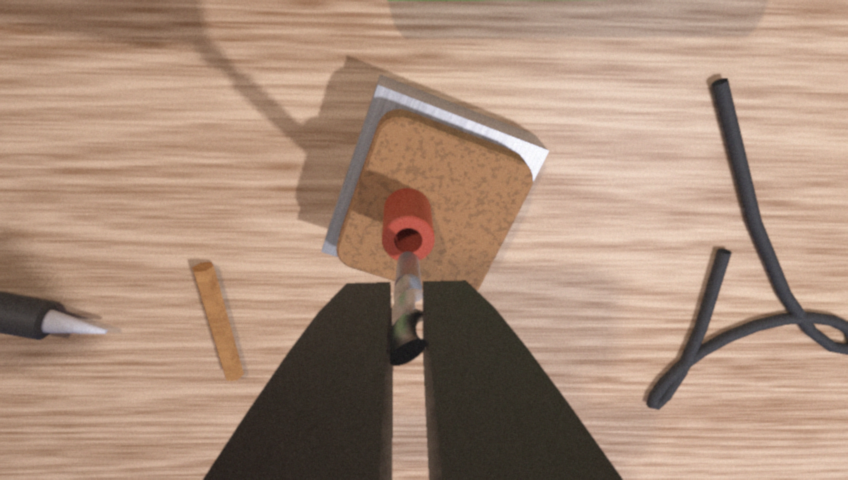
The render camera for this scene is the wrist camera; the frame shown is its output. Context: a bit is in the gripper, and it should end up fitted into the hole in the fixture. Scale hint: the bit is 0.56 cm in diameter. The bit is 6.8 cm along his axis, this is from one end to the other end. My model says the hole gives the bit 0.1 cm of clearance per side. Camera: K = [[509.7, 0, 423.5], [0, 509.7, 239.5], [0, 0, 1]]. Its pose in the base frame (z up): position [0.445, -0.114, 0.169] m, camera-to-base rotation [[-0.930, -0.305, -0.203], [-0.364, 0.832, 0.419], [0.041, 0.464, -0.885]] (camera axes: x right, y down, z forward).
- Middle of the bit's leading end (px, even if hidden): [408, 261]
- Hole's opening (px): [408, 240]
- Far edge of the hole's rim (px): [408, 253]
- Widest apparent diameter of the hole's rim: 28 px
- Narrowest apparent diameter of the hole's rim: 25 px
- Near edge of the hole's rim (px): [407, 227]
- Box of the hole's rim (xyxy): [394, 227, 422, 253]
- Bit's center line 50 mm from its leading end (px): [408, 314]
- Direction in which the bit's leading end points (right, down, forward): [-0.03, -0.13, 0.99]
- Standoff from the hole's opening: 0.47 cm
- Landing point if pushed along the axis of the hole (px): [407, 253]

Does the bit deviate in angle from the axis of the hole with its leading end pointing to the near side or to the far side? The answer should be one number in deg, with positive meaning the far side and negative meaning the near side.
20.1

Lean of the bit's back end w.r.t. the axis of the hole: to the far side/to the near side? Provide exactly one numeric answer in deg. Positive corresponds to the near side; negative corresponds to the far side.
20.1

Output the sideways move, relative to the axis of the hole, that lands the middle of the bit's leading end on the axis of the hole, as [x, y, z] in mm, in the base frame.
[1.2, -3.6, 0.0]

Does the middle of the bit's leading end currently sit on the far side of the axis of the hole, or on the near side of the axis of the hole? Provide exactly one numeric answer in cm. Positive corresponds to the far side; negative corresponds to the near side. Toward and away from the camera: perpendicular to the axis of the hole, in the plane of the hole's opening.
0.38

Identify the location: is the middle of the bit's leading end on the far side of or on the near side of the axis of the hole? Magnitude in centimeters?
Far side, 0.38 cm

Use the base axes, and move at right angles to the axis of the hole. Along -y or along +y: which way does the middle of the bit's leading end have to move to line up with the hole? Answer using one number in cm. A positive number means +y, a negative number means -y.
-0.36

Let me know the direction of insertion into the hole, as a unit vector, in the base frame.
[0.00, 0.00, -1.00]
